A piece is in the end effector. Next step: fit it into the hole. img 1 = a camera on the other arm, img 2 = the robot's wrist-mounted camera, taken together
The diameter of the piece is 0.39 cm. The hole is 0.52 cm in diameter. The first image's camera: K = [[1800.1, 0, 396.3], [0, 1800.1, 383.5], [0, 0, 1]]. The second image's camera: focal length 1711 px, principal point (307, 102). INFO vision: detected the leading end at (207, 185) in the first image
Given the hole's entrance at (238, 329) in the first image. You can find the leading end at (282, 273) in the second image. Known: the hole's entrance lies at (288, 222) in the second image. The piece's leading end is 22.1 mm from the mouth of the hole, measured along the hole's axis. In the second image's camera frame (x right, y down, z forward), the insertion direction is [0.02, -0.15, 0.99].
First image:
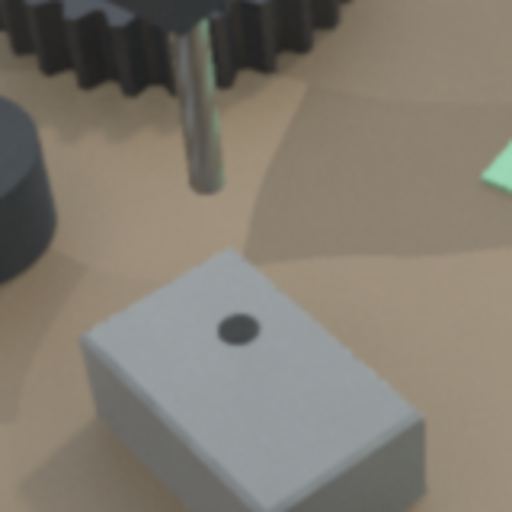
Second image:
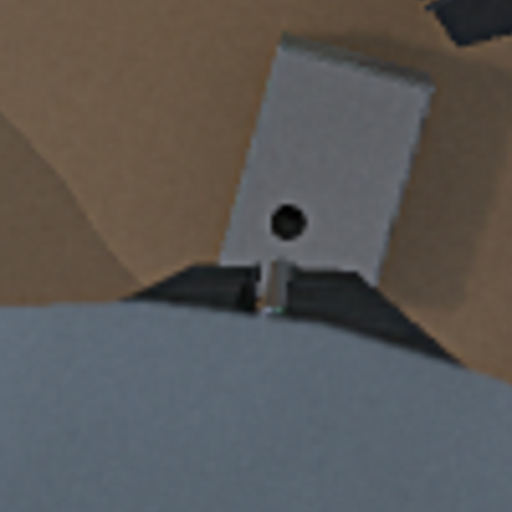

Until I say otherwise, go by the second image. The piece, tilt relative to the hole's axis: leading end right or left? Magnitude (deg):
0 deg

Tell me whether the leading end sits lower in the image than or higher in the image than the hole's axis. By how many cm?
lower, 0.16 cm

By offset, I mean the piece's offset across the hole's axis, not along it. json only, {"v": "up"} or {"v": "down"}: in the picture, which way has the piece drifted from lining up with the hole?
{"v": "down"}

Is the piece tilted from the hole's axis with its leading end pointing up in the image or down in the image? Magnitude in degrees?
down, 1 deg

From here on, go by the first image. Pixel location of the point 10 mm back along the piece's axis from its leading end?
(199, 115)

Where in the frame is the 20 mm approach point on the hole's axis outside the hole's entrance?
(221, 206)

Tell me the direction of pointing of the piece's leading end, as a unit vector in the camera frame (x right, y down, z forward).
[0.01, 0.65, 0.76]

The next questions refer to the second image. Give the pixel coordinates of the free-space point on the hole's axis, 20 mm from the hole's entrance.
(283, 256)

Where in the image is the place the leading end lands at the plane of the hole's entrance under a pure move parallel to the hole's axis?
(288, 234)

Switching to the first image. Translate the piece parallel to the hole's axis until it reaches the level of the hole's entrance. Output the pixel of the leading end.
(227, 323)

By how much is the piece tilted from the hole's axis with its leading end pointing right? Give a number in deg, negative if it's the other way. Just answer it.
-1
